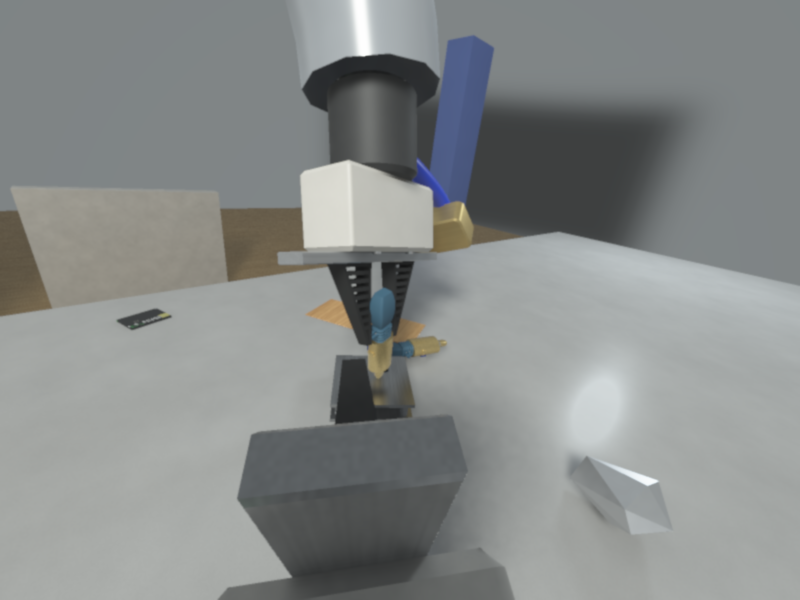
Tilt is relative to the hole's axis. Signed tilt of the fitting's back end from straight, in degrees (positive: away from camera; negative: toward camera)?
-10°
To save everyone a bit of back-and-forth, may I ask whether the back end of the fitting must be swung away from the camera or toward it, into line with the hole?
Away
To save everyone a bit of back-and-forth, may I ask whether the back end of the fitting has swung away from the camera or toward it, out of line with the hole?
Toward
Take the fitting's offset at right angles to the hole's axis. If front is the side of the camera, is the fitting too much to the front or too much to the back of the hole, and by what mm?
Too much to the front, 10.1 mm.
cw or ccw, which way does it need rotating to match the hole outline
ccw
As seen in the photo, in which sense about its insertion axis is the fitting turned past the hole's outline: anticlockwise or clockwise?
clockwise
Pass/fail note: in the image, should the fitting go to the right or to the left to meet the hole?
To the right
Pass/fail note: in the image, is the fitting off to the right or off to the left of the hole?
Off to the left
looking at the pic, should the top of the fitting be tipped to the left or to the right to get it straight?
right
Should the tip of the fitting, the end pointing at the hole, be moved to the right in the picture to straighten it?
No
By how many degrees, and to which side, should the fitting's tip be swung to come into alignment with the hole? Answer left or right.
2 degrees, left
